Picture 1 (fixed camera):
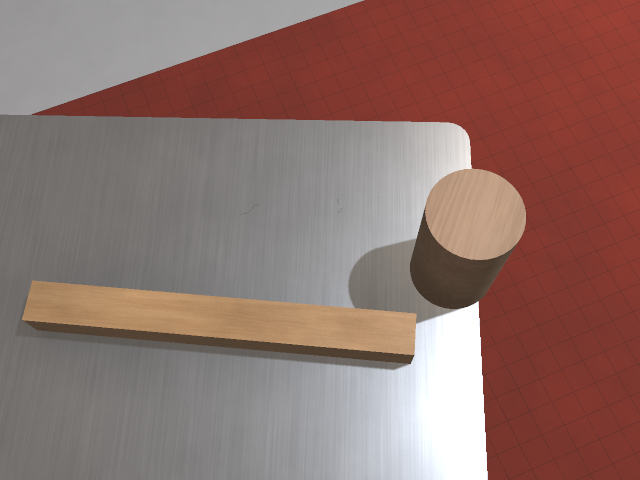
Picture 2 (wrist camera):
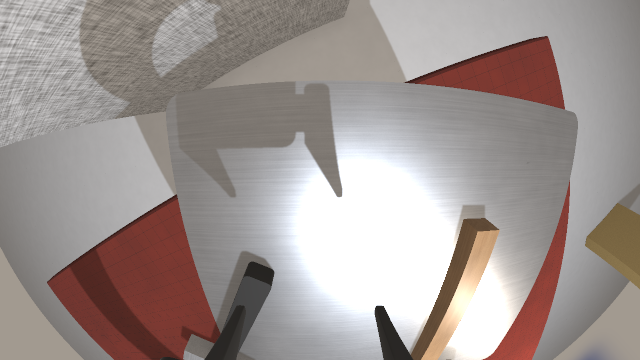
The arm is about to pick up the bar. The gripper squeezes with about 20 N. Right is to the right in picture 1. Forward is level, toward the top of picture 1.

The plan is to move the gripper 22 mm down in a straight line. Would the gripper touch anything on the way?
No.
